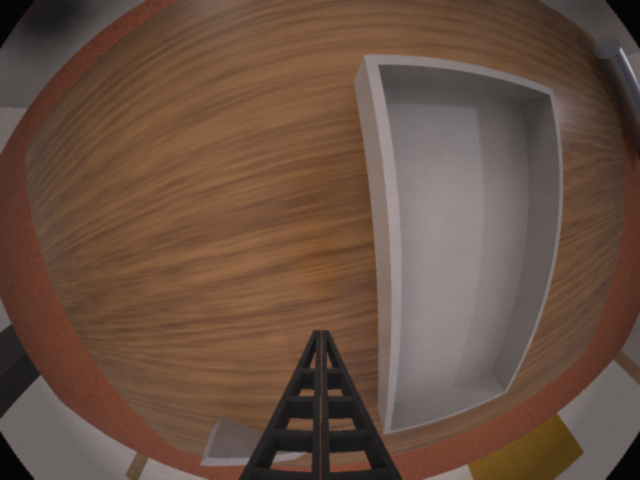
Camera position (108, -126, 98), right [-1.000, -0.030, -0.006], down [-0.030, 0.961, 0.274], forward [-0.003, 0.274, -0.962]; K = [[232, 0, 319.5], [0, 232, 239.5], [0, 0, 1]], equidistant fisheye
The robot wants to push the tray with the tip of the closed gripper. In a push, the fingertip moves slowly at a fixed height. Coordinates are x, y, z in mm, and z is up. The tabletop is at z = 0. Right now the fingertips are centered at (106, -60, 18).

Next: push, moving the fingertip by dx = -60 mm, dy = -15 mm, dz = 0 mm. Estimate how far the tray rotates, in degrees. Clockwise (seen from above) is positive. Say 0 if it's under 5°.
0
